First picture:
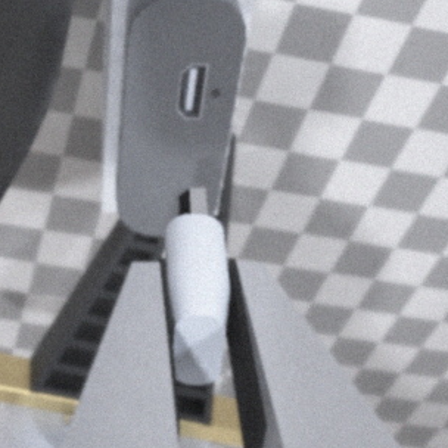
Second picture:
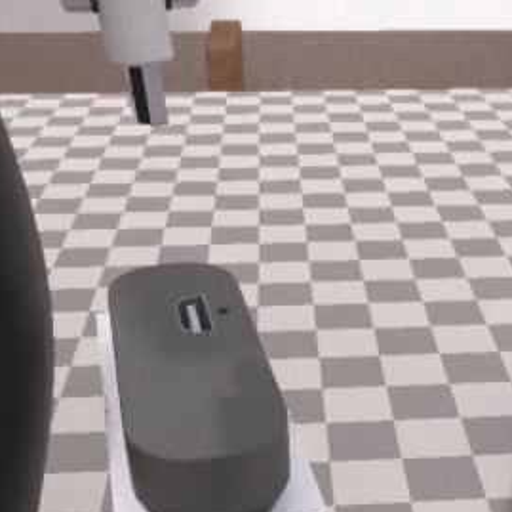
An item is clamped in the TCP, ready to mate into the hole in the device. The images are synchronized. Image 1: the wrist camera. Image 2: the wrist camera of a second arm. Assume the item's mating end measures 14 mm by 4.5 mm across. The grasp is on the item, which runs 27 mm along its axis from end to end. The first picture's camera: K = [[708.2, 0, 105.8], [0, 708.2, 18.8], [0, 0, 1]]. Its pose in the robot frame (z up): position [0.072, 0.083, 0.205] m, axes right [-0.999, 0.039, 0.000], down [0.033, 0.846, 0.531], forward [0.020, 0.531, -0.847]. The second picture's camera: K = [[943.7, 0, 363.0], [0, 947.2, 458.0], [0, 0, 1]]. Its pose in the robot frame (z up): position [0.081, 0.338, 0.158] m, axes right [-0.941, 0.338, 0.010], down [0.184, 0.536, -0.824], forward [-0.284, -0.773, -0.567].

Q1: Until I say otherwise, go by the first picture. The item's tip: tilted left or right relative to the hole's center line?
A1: right

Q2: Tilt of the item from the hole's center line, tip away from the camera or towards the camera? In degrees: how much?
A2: away, 4°

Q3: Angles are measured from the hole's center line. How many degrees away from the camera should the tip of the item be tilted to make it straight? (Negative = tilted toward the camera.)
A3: -4°
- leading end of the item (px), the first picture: (189, 216)
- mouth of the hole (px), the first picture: (191, 92)
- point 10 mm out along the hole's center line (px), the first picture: (196, 121)
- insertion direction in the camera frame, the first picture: [0.00, -0.53, 0.85]
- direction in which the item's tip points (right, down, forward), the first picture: [0.06, -0.48, 0.87]
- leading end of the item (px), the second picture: (149, 116)
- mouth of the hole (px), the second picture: (193, 314)
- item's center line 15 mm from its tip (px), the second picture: (131, 13)
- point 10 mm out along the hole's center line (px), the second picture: (188, 262)
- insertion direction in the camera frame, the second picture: [-0.01, 0.82, 0.57]
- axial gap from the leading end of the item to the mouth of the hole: 35.3 mm
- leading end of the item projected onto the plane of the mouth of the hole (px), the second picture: (172, 317)
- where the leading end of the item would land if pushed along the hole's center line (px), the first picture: (173, 93)

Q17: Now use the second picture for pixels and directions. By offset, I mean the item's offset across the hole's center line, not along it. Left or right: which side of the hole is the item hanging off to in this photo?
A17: left
